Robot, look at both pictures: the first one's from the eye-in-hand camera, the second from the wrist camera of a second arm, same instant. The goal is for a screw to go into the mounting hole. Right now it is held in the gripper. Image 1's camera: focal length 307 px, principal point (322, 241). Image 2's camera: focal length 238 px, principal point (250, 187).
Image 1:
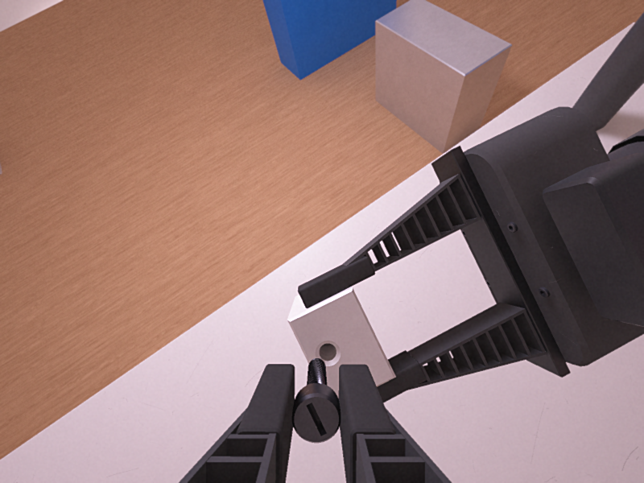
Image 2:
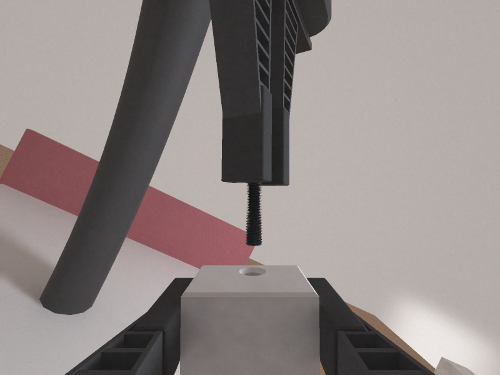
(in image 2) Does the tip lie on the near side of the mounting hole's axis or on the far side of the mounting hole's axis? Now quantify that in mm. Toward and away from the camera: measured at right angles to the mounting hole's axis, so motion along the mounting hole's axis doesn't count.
5.7 mm to the far side
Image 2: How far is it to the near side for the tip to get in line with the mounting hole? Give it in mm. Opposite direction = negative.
5.7
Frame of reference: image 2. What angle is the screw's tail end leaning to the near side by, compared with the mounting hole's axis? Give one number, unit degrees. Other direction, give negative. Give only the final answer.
-1
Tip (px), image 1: (317, 366)
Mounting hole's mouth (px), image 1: (327, 353)
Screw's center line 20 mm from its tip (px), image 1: (316, 387)
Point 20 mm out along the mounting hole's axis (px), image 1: (330, 370)
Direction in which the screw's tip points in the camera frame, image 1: [-0.01, 0.02, 1.00]
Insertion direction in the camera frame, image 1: [-0.03, 0.02, 1.00]
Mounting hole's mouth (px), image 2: (252, 271)
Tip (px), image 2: (253, 244)
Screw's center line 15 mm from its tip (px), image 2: (254, 212)
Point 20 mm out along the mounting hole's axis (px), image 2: (252, 226)
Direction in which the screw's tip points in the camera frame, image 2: [-0.01, 1.00, -0.05]
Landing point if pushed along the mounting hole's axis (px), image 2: (253, 267)
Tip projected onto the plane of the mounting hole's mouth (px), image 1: (316, 357)
